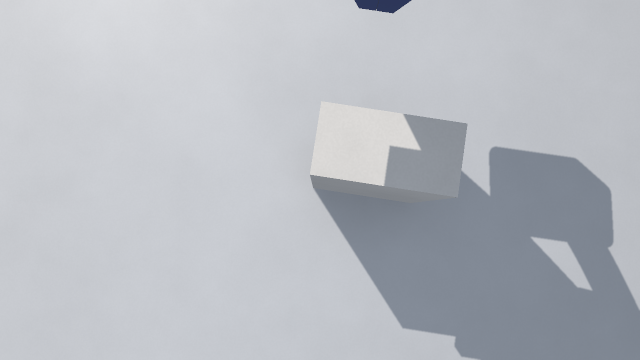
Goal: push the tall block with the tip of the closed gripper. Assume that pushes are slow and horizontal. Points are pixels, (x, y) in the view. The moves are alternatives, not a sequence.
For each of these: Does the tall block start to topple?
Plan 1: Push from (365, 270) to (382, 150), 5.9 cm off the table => Yes
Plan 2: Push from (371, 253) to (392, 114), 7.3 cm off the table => Yes
